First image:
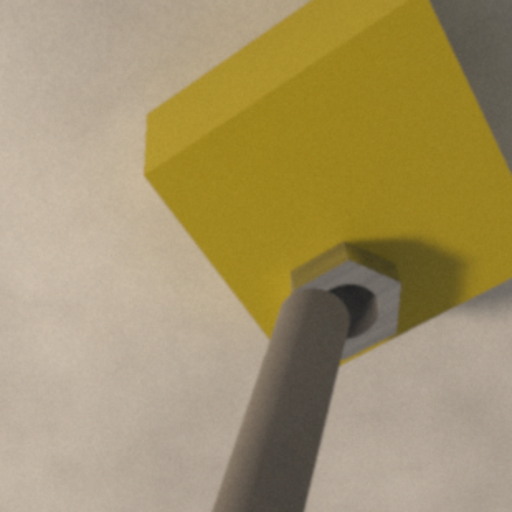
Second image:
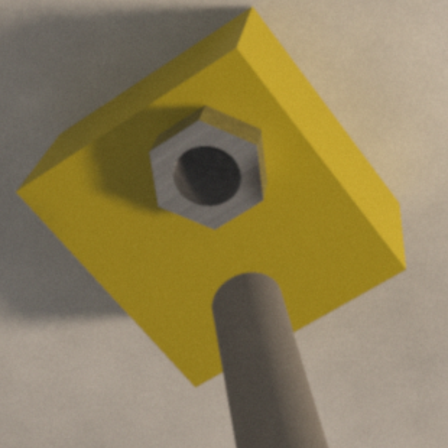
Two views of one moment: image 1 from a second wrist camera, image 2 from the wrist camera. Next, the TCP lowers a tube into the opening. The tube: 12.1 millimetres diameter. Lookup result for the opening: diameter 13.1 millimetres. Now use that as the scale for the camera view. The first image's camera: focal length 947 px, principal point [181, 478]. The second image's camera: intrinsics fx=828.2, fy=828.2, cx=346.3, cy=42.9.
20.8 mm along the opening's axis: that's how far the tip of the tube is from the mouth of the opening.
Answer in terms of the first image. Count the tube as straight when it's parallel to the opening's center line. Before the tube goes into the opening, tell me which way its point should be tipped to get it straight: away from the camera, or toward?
Toward

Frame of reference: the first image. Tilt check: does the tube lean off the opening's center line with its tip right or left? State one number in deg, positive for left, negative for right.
-15

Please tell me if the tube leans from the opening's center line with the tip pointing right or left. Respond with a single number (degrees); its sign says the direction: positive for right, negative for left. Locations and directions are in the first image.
15

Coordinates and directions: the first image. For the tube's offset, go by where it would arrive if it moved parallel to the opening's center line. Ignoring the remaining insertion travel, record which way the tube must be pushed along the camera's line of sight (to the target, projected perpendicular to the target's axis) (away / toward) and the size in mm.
Away, 15.1 mm

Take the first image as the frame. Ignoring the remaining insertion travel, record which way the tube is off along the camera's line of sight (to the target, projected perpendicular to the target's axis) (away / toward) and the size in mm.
Toward, 15.1 mm

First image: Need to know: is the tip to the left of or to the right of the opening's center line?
Left

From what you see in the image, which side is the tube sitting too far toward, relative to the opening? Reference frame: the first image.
The left

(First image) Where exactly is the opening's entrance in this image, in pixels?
[346, 312]

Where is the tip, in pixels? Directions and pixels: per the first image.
[314, 318]

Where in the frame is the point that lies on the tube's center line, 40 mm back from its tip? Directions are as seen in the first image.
[269, 474]

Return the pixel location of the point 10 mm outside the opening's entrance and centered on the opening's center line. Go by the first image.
[352, 342]

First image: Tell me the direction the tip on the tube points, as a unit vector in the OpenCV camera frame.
[0.26, -0.67, 0.69]

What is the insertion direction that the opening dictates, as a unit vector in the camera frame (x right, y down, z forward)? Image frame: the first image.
[-0.01, -0.70, 0.72]

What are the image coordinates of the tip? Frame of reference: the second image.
[247, 302]

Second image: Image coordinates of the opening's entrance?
[207, 176]

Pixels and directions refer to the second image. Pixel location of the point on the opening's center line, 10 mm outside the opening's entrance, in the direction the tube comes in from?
[197, 203]

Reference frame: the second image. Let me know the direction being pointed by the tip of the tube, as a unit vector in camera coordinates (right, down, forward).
[-0.26, -0.33, 0.91]

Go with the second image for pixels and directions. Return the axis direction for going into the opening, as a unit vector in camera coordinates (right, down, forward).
[0.01, -0.34, 0.94]

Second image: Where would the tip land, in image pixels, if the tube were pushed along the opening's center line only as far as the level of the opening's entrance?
[259, 235]

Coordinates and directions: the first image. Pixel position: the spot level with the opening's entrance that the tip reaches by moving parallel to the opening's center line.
[302, 254]
